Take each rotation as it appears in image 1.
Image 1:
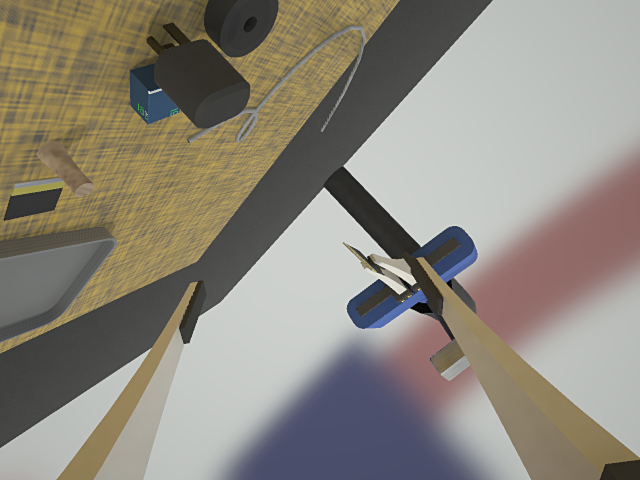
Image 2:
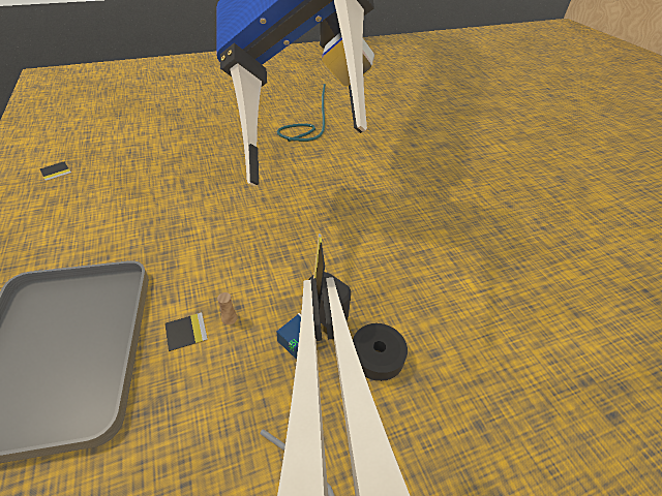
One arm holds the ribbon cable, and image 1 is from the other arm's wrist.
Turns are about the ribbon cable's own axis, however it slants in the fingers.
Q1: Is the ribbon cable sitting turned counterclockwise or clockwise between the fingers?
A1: Counterclockwise
